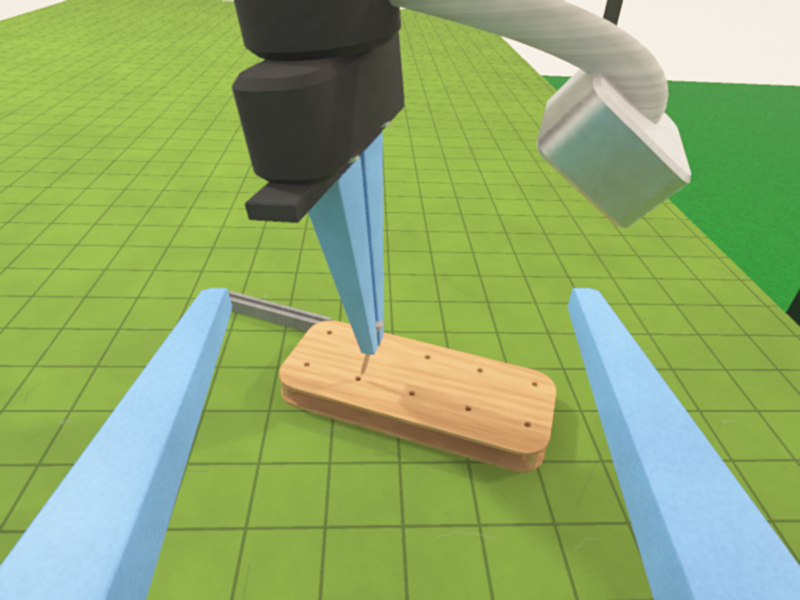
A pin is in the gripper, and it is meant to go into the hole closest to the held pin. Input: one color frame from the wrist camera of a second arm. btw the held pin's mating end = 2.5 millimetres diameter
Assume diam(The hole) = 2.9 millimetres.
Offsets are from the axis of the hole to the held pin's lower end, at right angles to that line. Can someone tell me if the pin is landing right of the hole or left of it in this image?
It's landing right of it.
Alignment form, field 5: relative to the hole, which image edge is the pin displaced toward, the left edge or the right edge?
Right edge
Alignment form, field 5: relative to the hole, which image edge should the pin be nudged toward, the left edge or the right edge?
Left edge
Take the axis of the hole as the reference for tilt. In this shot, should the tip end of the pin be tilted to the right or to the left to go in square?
It should be tilted to the right.
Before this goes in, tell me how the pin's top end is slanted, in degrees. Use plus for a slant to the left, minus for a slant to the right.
-11.7°
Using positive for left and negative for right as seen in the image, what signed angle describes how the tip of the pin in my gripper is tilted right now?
11.7°
